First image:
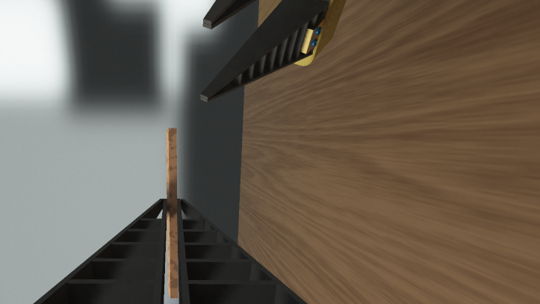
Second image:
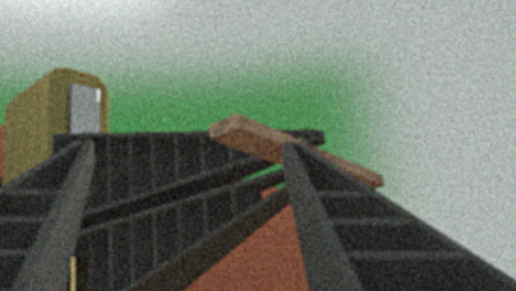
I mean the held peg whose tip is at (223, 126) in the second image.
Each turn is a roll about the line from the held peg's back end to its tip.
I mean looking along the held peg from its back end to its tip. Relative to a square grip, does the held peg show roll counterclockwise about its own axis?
No
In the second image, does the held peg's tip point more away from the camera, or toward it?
Toward
